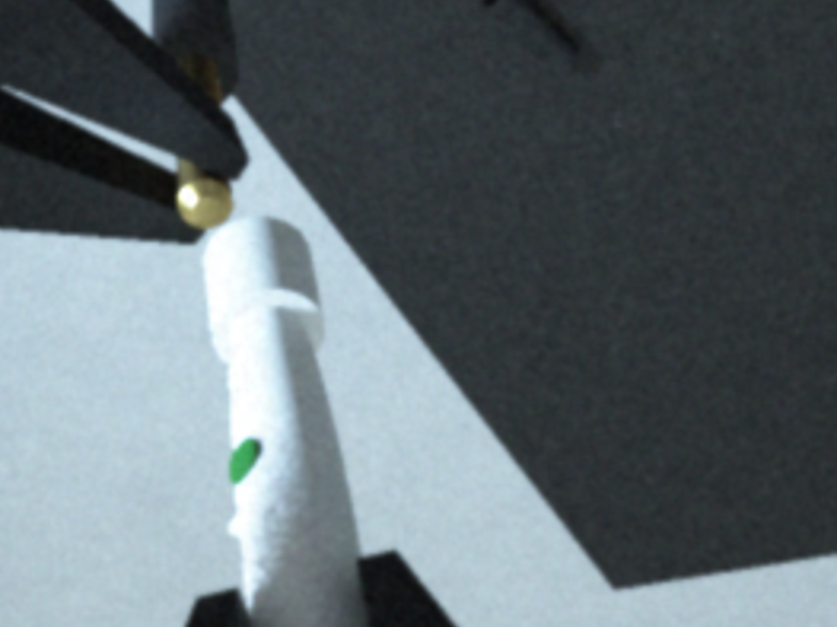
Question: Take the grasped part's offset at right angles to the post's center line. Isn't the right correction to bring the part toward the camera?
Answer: Yes

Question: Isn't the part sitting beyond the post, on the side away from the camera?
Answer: Yes

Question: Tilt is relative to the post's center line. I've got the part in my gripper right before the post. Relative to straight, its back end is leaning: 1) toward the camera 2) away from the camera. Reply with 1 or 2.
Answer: 2

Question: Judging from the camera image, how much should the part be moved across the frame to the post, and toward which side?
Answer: 7 mm toward the left
